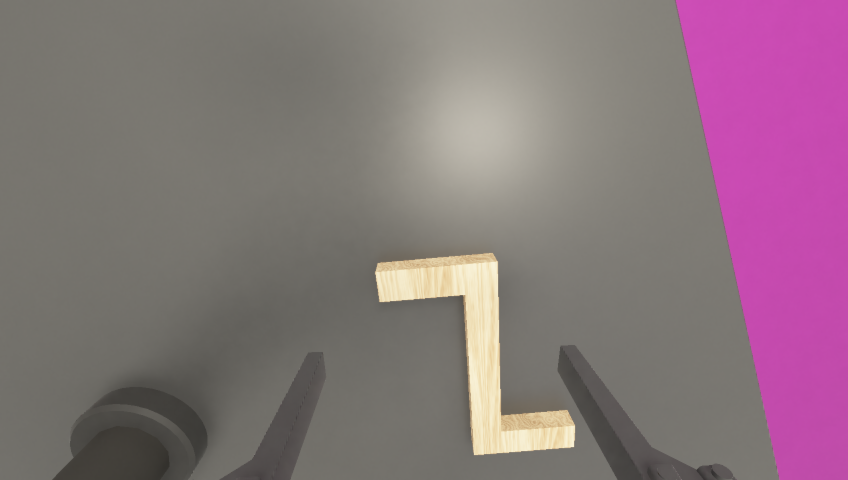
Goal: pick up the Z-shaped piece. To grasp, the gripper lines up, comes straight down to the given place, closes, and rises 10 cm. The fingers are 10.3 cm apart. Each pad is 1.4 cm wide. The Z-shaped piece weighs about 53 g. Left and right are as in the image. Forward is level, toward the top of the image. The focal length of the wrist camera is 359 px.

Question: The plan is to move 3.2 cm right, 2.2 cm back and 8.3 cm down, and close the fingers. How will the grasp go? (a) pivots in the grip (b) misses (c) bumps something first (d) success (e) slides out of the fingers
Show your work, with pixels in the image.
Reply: Open fingertips: (405, 310) and (556, 306)
Their height above the table: 0.8 cm
Way in: clear.
The fingers overlap it by 0.7 cm from their tips.
Width at the pads: 2.1 cm
Once gripped, the pads press on it head-on.
Weight: about 53 g
Center of mass: (482, 361), 4.3 cm horizontally from the middle of where it's gripped
The pads can hold that.
Answer: d
